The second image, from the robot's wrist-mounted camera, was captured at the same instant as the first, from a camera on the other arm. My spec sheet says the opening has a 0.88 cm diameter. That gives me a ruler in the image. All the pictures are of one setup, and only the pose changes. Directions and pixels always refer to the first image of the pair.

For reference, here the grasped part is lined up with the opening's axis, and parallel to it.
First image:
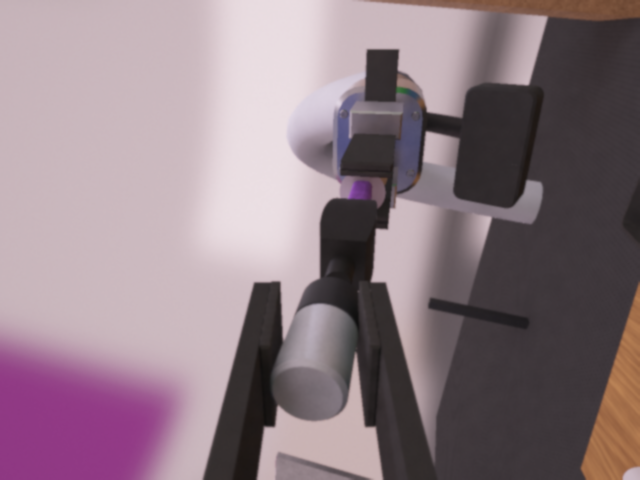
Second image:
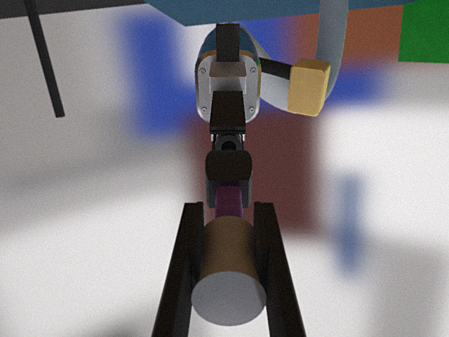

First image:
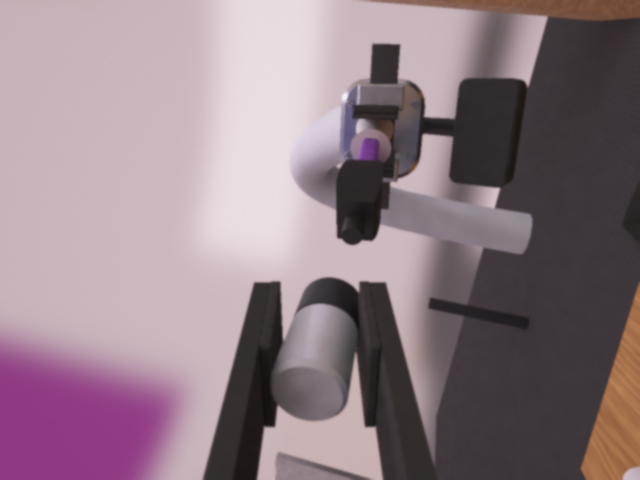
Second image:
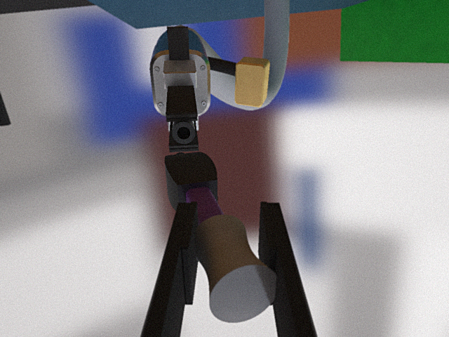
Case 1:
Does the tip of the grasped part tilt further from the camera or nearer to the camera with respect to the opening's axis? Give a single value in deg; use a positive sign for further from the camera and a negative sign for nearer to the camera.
10
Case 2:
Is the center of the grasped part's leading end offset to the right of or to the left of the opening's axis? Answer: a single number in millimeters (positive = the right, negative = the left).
0.5
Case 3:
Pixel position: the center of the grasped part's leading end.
(351, 236)

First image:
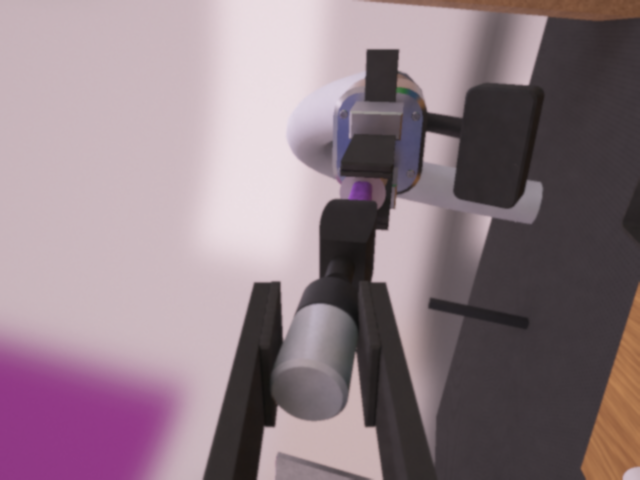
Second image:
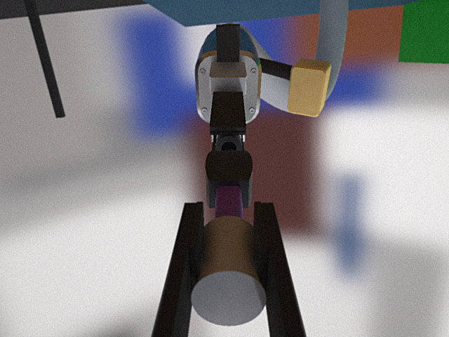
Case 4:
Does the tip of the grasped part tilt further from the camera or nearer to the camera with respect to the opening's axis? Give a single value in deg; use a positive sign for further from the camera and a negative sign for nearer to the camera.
0
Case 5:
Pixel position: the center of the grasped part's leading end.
(337, 284)

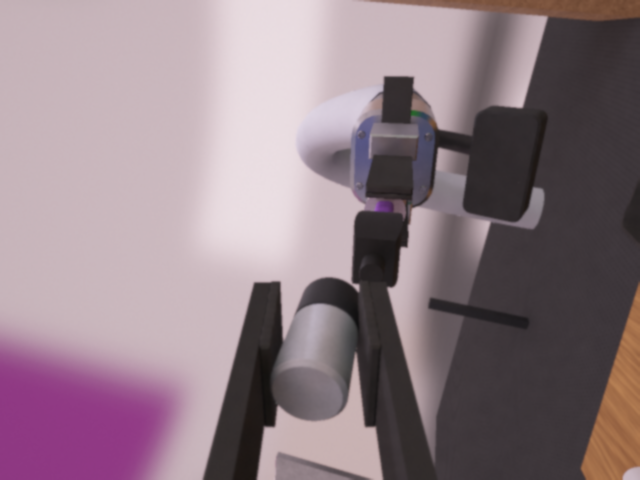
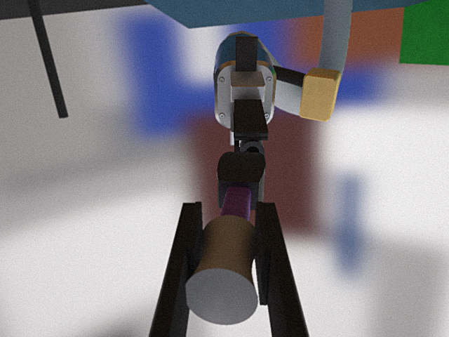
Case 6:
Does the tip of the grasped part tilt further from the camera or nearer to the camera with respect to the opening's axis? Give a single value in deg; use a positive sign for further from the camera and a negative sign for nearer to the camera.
-6
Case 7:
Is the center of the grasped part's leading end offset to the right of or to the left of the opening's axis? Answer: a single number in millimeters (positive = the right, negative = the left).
9.0
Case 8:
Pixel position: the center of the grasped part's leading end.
(371, 274)

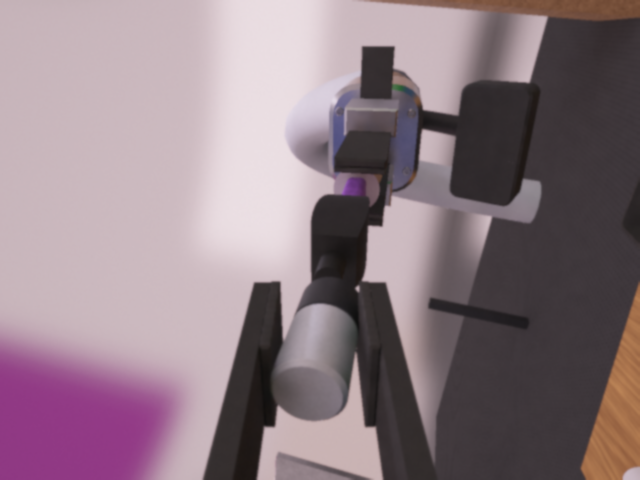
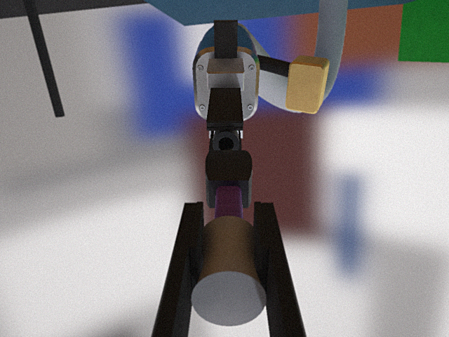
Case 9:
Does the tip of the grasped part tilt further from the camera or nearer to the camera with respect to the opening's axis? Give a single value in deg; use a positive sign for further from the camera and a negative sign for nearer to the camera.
0
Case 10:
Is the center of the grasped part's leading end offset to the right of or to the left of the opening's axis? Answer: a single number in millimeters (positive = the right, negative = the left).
-2.8
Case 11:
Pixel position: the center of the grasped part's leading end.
(327, 278)

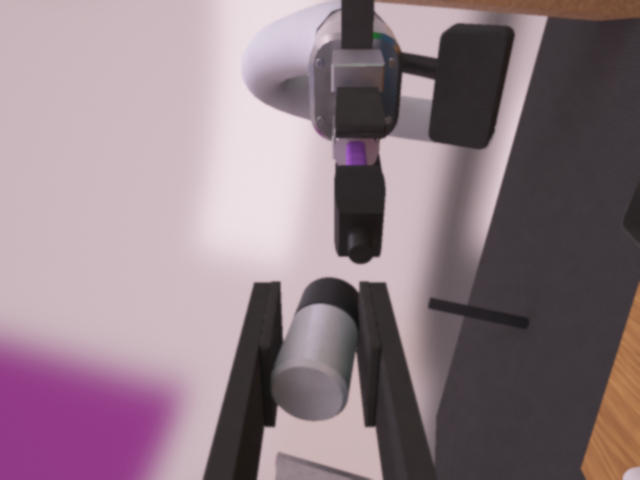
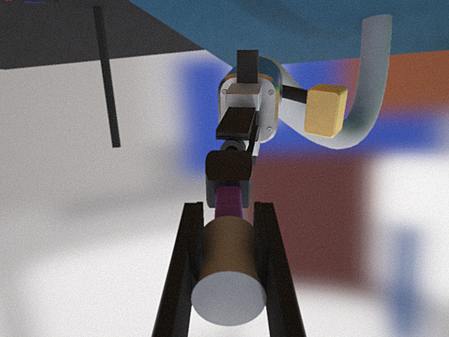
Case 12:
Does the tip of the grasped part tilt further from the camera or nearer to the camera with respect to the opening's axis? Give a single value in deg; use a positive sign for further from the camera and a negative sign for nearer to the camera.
8
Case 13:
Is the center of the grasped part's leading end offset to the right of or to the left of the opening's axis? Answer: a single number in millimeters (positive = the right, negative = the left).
4.6
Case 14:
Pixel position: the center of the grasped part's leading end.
(360, 254)
